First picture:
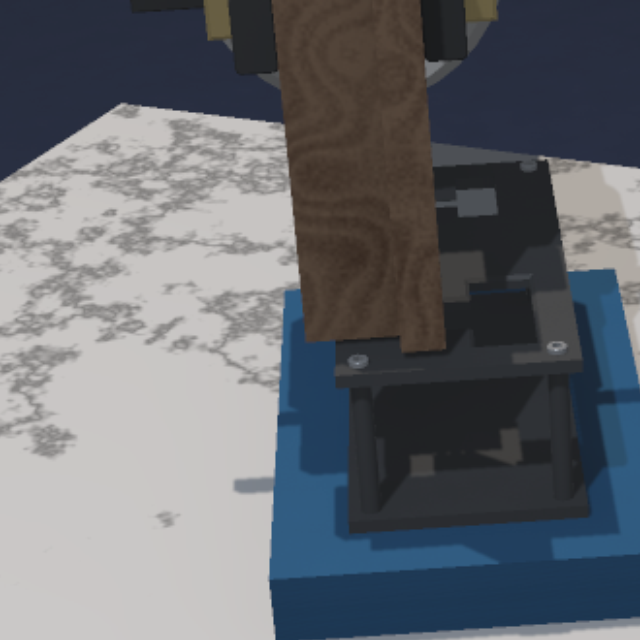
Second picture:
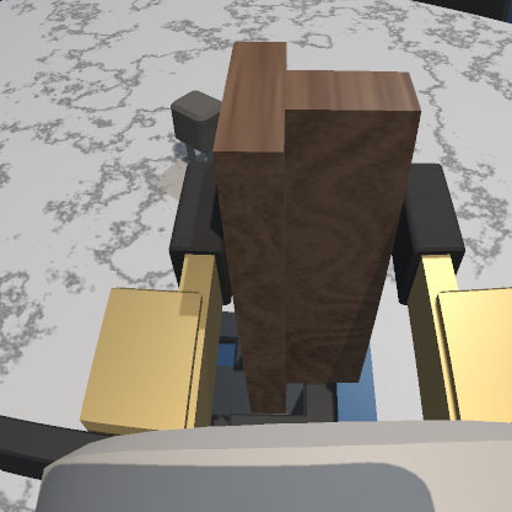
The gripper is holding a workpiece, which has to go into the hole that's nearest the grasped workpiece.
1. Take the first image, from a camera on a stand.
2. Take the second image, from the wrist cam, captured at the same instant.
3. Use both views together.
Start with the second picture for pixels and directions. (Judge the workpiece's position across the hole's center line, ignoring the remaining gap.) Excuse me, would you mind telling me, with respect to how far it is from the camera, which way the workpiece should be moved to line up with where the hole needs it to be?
Nearer the camera

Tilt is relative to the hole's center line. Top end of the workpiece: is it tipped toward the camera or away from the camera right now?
toward

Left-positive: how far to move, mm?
19.9 mm

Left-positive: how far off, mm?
-19.9 mm
